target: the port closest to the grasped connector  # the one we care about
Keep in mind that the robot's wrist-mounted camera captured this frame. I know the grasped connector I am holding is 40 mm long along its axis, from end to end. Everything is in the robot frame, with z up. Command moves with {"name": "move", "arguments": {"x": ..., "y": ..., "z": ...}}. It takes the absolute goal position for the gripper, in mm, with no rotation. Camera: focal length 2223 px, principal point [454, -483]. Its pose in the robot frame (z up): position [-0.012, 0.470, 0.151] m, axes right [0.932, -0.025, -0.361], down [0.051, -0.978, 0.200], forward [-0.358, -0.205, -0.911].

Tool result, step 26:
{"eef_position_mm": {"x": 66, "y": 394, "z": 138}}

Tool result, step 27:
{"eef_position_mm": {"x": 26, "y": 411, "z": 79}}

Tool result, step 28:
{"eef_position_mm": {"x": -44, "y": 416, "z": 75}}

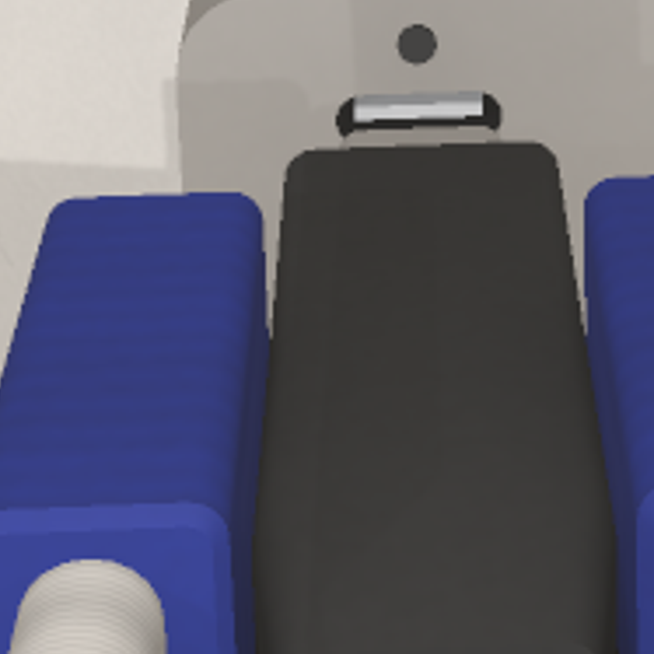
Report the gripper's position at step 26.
{"x": 66, "y": 394, "z": 138}
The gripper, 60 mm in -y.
{"name": "move", "arguments": {"x": -44, "y": 356, "z": 75}}
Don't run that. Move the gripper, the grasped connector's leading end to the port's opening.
{"name": "move", "arguments": {"x": -45, "y": 416, "z": 72}}
